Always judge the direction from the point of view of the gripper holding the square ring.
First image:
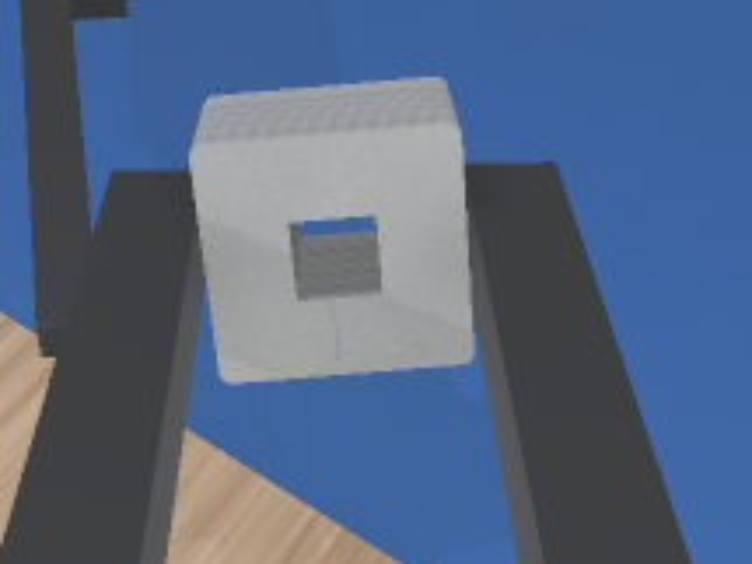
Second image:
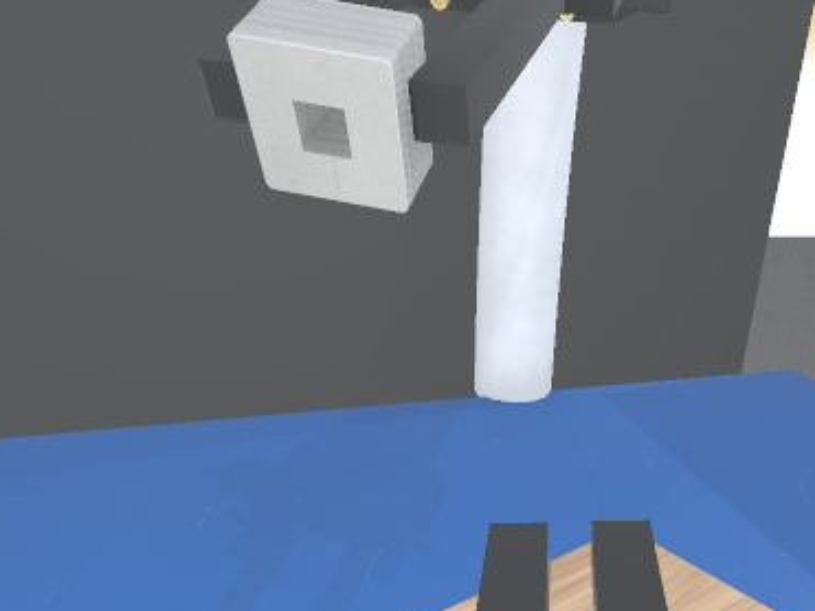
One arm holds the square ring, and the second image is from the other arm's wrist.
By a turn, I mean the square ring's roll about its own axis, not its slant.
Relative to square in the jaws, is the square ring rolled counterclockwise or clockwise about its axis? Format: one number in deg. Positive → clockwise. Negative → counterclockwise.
-4

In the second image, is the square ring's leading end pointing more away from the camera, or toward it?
Toward
